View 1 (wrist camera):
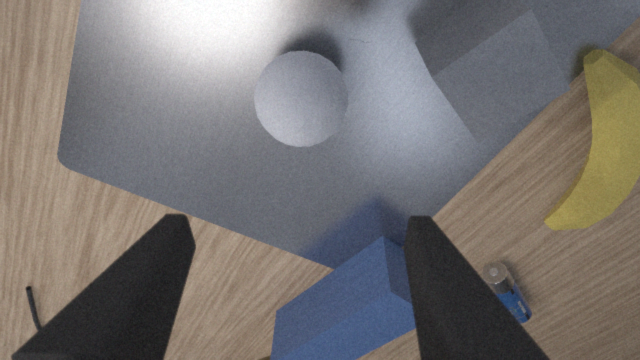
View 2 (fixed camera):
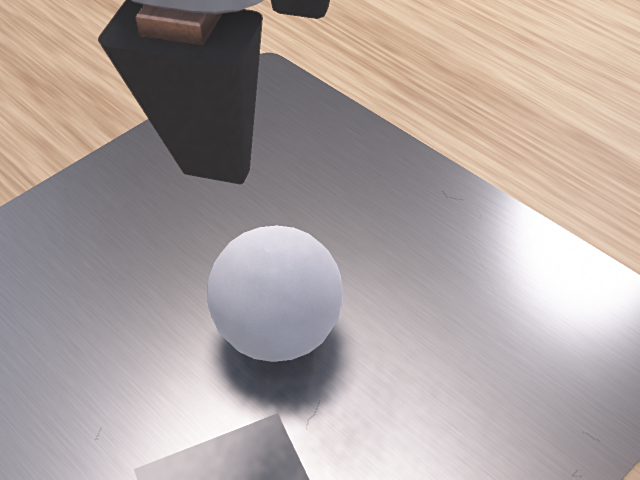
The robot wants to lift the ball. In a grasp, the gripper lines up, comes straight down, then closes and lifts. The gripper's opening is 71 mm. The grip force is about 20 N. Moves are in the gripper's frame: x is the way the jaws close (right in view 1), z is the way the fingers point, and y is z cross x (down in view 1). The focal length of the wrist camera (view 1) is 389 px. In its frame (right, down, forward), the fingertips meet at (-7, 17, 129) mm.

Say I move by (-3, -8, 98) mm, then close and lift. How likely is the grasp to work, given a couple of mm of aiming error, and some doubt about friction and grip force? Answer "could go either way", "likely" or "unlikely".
could go either way
